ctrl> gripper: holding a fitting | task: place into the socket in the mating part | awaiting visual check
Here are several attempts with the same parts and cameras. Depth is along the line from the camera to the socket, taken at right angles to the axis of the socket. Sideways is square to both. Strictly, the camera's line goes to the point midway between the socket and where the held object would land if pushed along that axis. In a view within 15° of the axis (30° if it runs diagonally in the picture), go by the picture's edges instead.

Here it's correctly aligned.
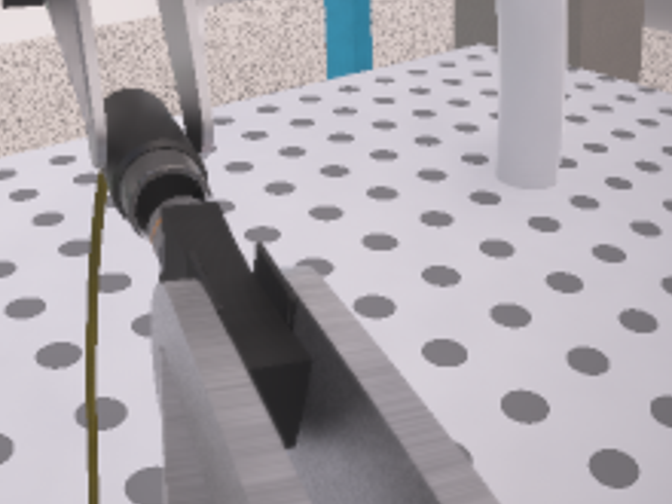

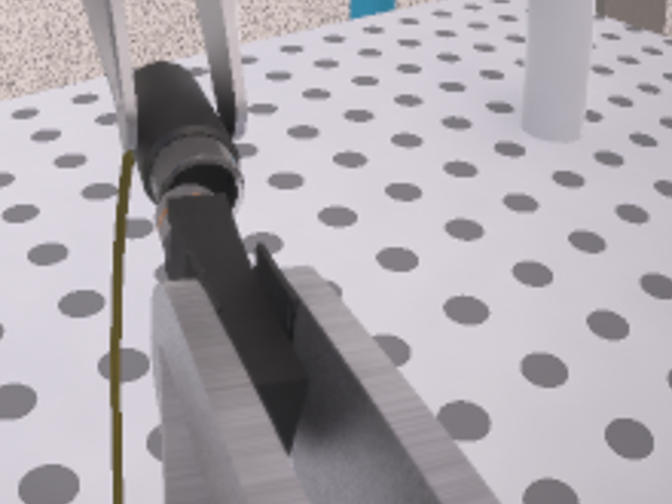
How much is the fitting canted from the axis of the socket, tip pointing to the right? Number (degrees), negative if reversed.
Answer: 0
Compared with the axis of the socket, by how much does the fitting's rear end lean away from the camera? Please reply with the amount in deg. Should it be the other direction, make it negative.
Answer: 0
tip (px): (186, 210)

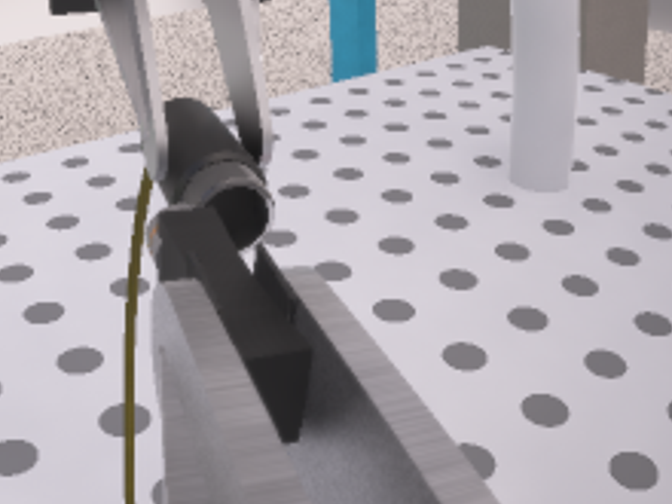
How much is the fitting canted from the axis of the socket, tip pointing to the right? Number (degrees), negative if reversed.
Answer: -2
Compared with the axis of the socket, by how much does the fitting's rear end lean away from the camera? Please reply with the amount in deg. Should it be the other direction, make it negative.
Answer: -2
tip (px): (175, 231)
